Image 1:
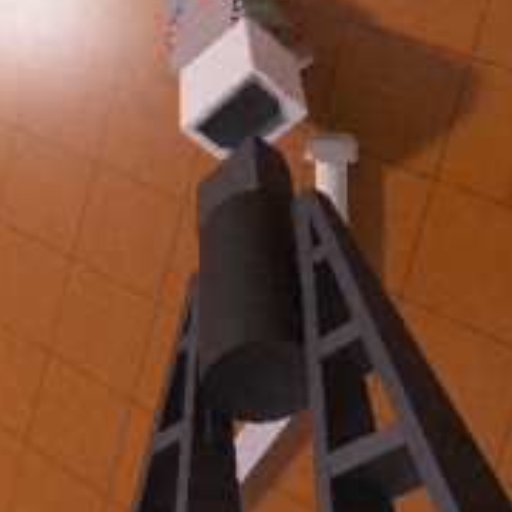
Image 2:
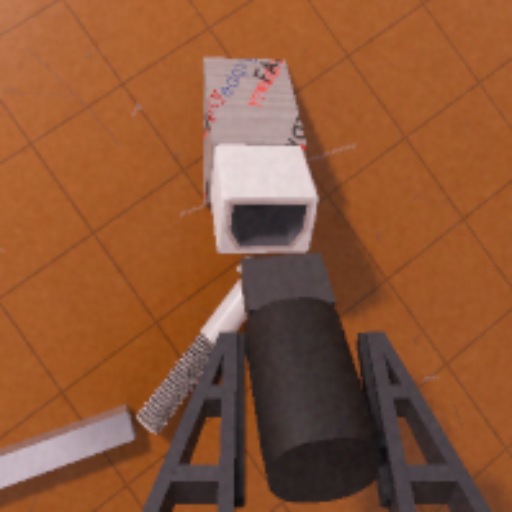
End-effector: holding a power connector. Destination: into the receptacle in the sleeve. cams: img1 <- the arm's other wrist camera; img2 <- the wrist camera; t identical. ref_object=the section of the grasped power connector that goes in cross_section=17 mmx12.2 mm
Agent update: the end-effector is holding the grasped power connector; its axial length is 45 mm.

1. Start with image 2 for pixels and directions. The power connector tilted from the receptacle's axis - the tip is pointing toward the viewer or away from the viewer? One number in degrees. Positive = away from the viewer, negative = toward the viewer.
2

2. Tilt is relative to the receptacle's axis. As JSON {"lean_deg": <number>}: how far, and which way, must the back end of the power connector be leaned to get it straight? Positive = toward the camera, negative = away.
{"lean_deg": -2}

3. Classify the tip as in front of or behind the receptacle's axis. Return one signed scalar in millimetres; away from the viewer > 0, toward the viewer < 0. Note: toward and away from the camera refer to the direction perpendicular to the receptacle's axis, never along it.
-1.0

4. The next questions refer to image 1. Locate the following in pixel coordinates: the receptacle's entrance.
x=244, y=121

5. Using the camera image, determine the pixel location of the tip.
x=247, y=174

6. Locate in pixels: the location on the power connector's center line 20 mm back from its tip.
x=253, y=251

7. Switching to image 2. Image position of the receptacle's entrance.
x=267, y=226

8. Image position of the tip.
x=279, y=276

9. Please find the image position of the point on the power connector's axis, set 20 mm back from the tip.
x=296, y=349

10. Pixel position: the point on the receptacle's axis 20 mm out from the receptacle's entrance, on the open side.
x=281, y=287

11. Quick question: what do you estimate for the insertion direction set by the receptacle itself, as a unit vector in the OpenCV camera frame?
[-0.12, -0.54, 0.83]

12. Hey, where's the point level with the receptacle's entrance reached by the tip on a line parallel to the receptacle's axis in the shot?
x=267, y=222

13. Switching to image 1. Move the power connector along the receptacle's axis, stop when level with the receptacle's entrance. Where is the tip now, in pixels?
x=240, y=118
